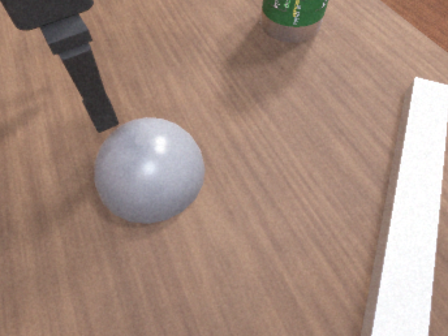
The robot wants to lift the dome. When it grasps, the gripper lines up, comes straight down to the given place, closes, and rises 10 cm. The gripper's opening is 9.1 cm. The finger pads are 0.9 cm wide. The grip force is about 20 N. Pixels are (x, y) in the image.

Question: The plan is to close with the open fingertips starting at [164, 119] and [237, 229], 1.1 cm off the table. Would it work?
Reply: No.
